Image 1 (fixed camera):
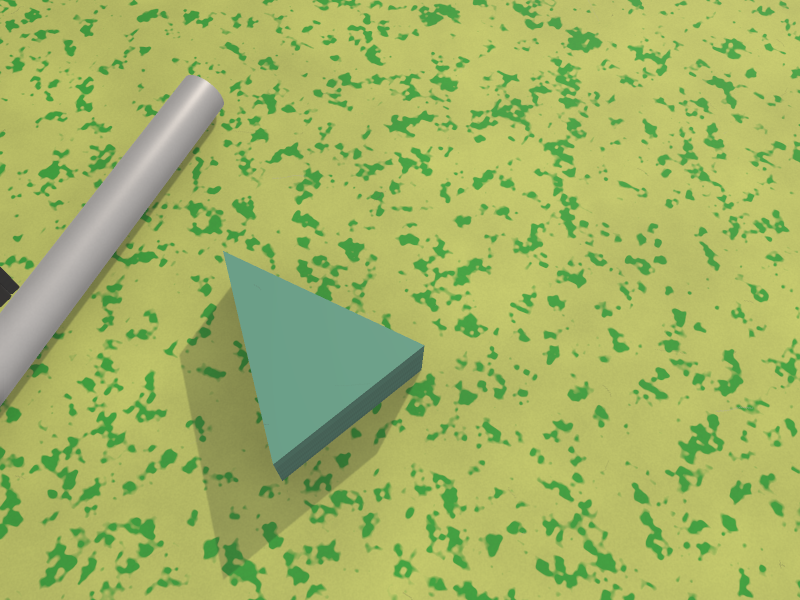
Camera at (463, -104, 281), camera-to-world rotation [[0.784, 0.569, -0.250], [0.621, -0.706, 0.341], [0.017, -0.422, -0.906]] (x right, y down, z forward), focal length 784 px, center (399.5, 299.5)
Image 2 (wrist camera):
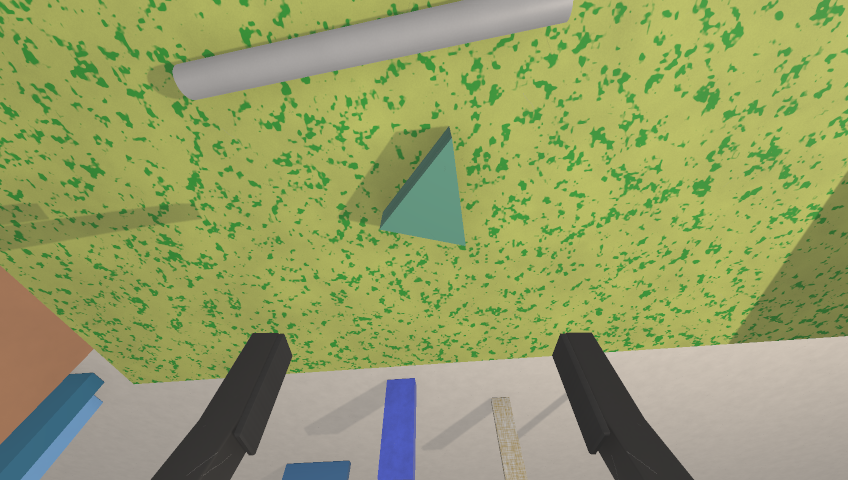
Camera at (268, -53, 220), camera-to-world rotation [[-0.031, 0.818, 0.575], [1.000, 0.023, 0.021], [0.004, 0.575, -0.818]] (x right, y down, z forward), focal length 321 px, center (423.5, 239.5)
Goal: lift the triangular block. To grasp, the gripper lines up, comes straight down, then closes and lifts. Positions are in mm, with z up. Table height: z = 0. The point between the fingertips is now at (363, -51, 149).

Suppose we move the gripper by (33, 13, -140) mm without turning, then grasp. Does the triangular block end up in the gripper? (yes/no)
yes

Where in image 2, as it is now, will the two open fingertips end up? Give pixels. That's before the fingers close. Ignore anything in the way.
(377, 218) and (498, 218)

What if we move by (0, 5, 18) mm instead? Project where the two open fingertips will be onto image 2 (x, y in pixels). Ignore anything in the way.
(286, 393) and (592, 393)

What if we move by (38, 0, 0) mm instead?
(308, 401) and (531, 401)

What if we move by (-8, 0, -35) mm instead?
(313, 262) and (532, 261)

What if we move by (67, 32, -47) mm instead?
(395, 350) and (552, 349)

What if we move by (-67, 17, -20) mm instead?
(322, 136) and (653, 136)

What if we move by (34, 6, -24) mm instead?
(334, 347) and (532, 347)

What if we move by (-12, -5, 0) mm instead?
(267, 320) and (551, 319)

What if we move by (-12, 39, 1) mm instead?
(400, 326) and (683, 326)
